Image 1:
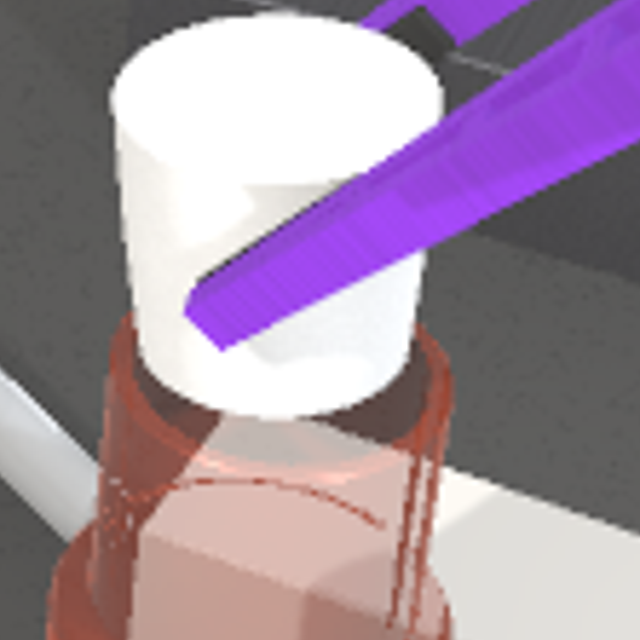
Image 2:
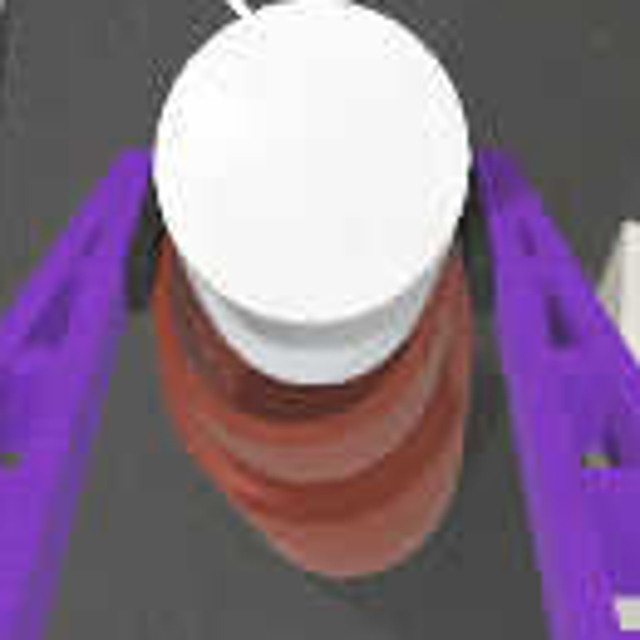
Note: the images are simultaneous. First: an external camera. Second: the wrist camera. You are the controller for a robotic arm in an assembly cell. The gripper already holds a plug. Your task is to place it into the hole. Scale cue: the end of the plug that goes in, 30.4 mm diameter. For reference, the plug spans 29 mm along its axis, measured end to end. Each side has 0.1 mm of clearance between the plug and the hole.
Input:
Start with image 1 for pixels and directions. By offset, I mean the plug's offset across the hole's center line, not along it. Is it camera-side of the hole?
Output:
No.

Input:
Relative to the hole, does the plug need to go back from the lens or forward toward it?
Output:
Forward toward the lens, 2.5 mm.

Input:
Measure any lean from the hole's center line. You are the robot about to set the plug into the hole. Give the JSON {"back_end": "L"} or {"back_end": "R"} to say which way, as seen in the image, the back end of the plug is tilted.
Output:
{"back_end": "L"}

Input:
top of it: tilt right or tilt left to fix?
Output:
right

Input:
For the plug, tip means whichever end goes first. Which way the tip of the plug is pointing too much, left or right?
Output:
It points too much to the right.

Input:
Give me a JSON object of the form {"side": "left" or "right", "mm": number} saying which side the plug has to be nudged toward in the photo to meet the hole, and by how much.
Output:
{"side": "right", "mm": 1.2}

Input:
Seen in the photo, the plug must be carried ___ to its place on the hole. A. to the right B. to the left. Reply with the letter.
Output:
A

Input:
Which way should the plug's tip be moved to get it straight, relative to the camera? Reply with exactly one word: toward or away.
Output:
away

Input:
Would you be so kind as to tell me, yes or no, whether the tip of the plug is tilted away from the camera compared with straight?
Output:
No
